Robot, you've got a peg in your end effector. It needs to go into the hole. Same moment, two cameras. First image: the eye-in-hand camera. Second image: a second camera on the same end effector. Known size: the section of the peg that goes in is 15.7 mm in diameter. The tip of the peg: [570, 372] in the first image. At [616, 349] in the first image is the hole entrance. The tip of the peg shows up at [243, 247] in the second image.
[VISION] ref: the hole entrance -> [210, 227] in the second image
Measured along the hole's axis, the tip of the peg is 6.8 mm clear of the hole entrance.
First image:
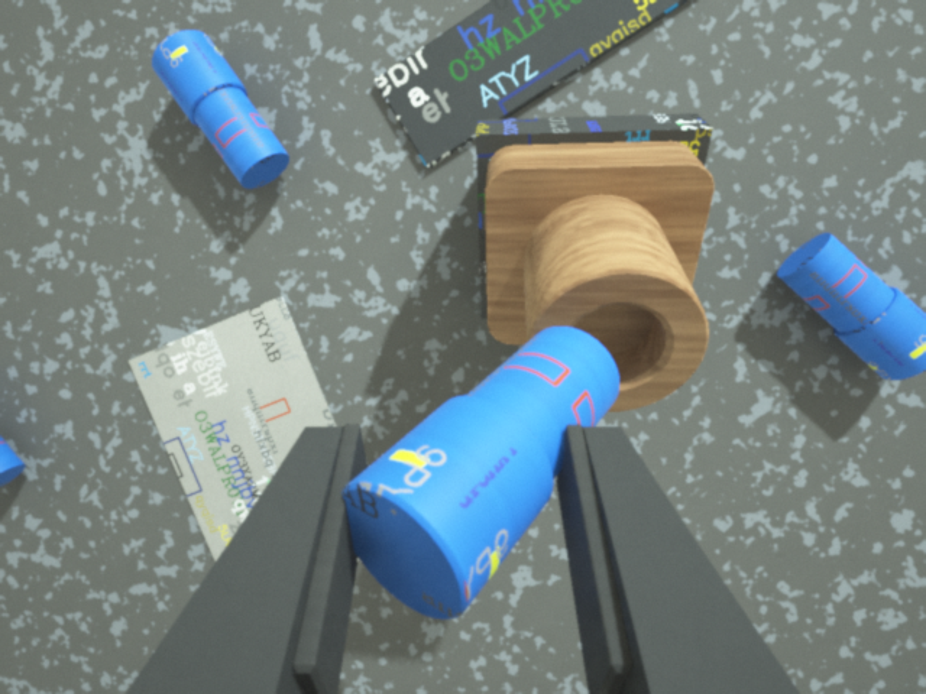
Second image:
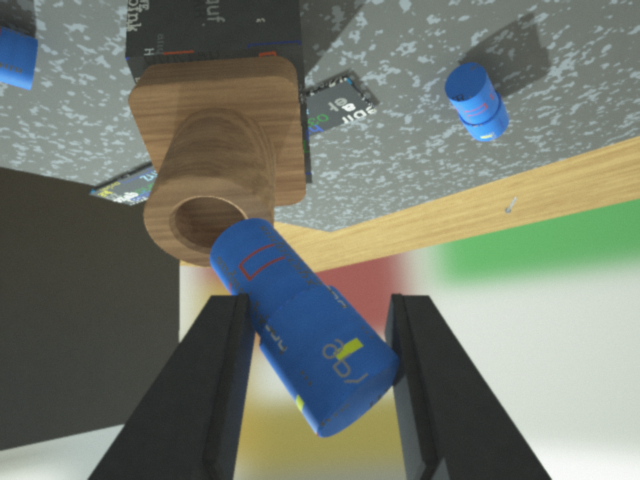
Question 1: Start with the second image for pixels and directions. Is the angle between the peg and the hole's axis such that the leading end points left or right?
Left
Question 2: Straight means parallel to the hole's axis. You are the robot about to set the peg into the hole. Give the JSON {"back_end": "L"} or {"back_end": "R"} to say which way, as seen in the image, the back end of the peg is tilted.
{"back_end": "R"}
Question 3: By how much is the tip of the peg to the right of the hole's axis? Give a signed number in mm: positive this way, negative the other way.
7.8
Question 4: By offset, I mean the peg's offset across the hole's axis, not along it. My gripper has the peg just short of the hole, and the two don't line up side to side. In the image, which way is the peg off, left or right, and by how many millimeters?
Right, 7.8 mm
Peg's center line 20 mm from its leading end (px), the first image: [501, 445]
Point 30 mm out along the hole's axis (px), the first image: [655, 498]
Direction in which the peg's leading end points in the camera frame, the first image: [0.59, -0.44, 0.68]
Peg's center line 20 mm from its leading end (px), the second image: [293, 311]
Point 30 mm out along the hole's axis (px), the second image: [186, 343]
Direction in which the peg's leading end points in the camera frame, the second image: [-0.59, -0.60, 0.54]
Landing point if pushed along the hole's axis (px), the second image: [245, 226]
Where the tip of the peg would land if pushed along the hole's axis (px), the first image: [567, 346]
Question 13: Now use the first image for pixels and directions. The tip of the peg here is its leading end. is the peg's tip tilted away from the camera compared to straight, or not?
yes
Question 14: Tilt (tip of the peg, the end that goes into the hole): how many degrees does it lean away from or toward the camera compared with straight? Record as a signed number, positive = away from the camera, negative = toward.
13.3°
